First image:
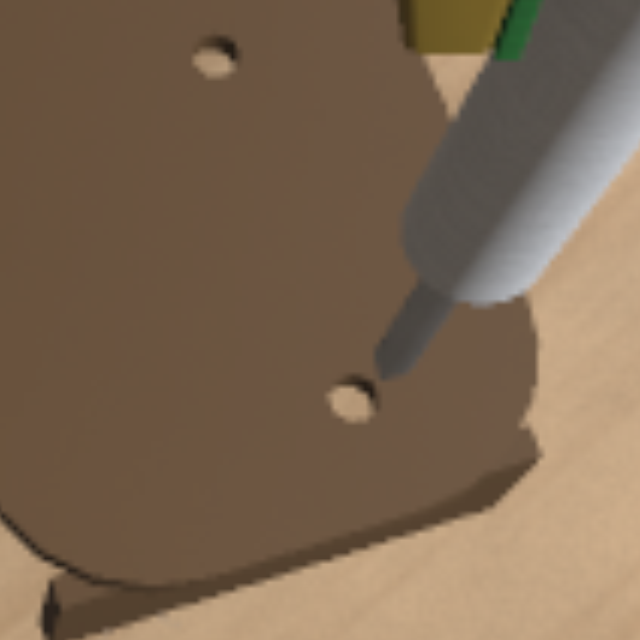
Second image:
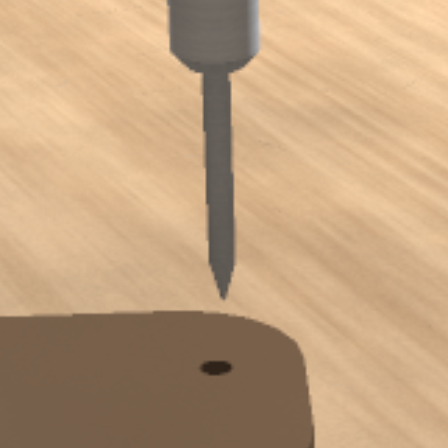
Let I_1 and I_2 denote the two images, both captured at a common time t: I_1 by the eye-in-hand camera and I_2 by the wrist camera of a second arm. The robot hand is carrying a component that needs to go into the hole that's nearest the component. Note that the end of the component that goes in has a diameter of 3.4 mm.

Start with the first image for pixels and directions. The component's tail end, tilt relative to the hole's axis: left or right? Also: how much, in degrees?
0°

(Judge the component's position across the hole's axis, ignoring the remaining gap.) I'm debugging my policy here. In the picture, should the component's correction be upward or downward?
Upward

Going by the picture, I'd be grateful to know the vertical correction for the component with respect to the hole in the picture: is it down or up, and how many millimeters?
Up, 1 mm
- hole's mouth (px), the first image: x=354, y=398
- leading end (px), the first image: x=381, y=377
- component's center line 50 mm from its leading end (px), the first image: x=547, y=125
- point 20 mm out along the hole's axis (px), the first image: x=402, y=320
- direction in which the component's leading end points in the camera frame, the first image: [0.00, 0.29, 0.96]
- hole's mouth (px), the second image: x=216, y=367
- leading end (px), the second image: x=223, y=299
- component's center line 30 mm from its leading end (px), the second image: x=215, y=65
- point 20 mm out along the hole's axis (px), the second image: x=209, y=221
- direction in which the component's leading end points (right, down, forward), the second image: [-0.01, 0.85, 0.53]
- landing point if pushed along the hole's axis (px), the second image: x=226, y=367
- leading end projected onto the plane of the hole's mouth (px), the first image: x=359, y=411

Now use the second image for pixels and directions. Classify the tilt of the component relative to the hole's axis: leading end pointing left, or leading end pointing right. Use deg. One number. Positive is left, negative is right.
0
